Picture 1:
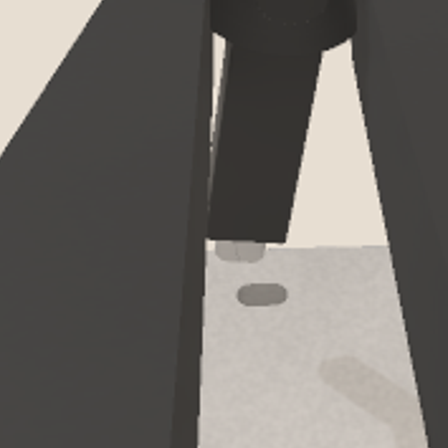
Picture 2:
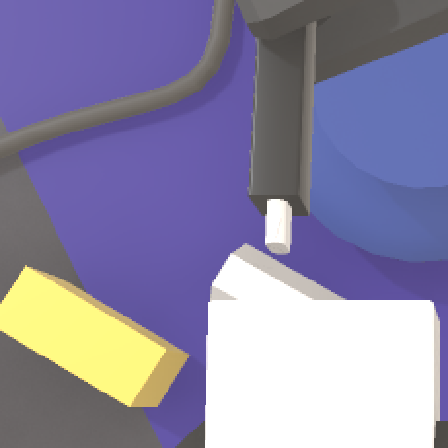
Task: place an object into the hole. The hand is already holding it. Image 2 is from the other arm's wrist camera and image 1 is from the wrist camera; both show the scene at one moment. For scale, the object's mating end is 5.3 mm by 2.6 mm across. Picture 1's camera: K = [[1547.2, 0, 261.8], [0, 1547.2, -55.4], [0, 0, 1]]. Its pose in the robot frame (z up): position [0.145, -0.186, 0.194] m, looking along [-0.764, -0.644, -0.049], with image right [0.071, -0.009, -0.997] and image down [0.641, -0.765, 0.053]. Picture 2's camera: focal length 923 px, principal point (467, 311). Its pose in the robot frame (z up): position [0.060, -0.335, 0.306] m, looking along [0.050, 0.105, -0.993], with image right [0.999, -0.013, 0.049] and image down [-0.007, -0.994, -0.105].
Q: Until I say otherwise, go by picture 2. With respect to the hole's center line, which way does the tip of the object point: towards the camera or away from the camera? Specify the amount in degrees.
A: Towards, 7°
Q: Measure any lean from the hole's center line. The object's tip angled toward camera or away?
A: toward
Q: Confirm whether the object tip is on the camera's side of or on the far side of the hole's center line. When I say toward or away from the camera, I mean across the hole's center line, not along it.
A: Camera's side
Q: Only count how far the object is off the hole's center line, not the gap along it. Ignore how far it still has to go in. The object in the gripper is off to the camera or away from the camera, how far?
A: To the camera, 2.2 mm.
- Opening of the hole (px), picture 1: (262, 294)
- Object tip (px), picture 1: (239, 252)
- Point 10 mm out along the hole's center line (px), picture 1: (260, 235)
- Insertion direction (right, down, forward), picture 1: [0.01, 0.76, 0.65]
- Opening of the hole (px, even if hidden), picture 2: (280, 308)
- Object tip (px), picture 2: (277, 248)
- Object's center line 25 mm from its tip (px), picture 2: (285, 68)
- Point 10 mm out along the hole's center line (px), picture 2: (281, 231)
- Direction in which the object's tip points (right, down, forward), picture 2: [0.00, 0.97, -0.23]
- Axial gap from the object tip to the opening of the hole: 7.4 mm
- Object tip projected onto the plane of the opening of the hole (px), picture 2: (276, 306)
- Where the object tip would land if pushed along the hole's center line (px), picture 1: (240, 295)
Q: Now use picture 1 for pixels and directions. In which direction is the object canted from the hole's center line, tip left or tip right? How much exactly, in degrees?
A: Left, 7°
